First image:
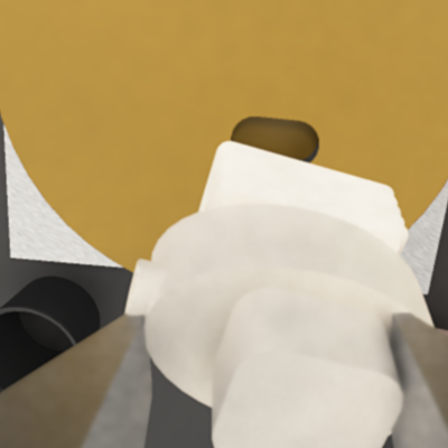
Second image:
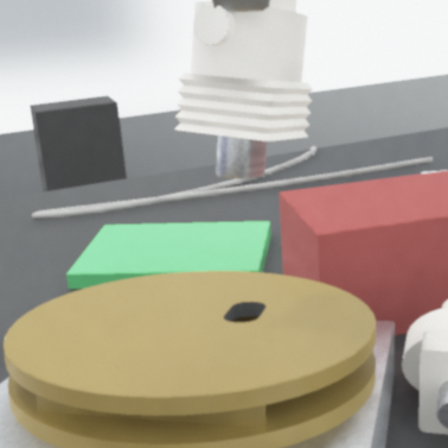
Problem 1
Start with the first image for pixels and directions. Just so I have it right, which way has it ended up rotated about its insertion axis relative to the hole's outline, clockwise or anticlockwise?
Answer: Clockwise

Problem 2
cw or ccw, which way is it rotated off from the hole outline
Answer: cw

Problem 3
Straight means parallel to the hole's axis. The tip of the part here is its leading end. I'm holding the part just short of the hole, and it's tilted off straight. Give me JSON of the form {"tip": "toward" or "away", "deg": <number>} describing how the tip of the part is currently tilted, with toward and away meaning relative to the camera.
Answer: {"tip": "toward", "deg": 6}

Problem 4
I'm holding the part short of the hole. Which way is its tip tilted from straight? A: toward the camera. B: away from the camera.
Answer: A

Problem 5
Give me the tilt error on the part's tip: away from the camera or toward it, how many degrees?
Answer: Toward the camera, 6°

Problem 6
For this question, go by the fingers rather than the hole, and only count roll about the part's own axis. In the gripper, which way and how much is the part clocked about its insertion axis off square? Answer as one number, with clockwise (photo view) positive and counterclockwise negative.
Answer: 18°

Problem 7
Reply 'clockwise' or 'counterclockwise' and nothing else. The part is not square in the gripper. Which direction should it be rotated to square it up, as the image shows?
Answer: counterclockwise

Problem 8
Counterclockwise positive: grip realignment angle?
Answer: +18°

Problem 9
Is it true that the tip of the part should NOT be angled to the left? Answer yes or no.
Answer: yes
